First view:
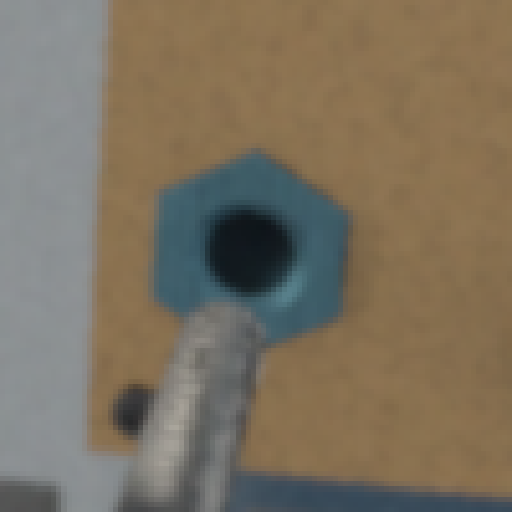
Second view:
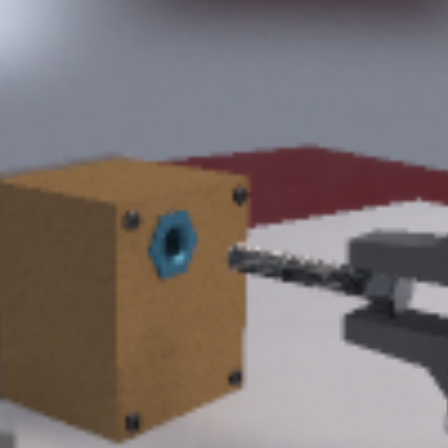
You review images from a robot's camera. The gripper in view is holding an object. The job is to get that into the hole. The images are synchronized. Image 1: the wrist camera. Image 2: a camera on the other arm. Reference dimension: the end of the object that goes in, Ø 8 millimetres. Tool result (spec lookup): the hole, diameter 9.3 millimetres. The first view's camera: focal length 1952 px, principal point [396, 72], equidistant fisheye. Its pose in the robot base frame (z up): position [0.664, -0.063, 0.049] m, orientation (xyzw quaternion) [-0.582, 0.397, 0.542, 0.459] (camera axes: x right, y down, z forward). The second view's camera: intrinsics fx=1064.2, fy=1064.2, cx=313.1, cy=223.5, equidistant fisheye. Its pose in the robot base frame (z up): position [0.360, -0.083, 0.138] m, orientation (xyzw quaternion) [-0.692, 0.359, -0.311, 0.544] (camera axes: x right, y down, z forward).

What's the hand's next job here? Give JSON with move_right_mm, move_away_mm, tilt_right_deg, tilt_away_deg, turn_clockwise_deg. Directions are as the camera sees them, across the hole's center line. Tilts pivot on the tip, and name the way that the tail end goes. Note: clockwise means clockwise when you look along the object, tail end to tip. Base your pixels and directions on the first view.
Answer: {"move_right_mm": 0.1, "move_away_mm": 0.4, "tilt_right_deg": 0, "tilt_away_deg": 0, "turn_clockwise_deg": 0}
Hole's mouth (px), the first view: [248, 259]
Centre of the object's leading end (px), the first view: [223, 341]
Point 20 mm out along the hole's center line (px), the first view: [224, 338]
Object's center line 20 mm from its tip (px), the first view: [192, 440]
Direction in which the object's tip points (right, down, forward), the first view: [0.04, -0.26, 0.96]
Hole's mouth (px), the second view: [175, 244]
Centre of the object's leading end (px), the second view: [234, 257]
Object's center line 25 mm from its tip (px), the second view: [307, 272]
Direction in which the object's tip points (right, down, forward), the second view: [-0.83, -0.15, 0.53]
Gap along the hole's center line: 21.7 mm
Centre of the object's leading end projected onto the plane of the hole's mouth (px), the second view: [176, 244]
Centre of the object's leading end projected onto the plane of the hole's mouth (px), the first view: [249, 255]
